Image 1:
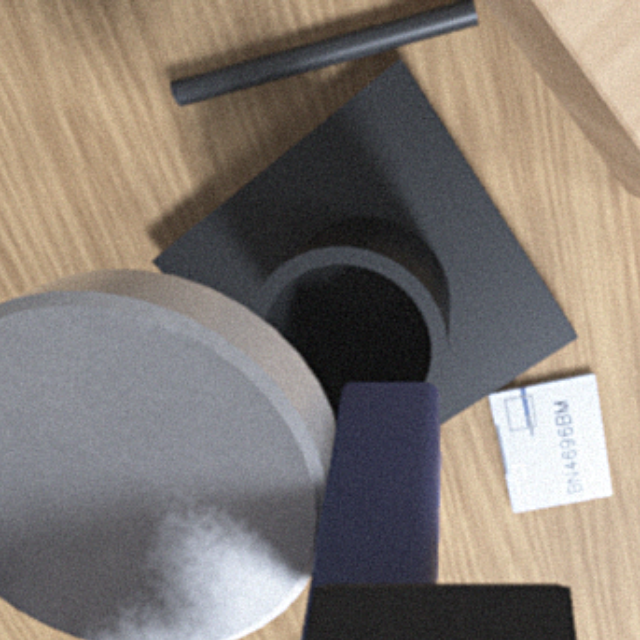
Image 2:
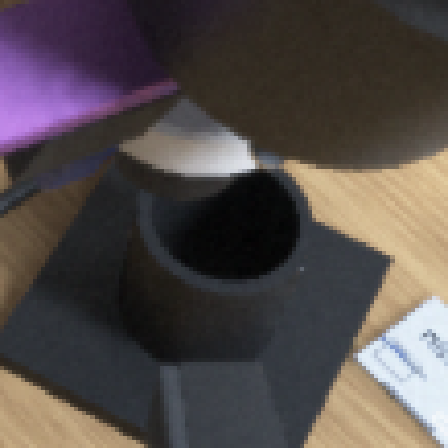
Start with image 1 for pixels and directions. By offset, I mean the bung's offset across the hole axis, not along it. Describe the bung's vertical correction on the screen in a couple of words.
Move it down
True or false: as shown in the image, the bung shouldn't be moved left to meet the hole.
True
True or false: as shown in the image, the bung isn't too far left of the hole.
False
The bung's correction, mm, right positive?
13.1 mm
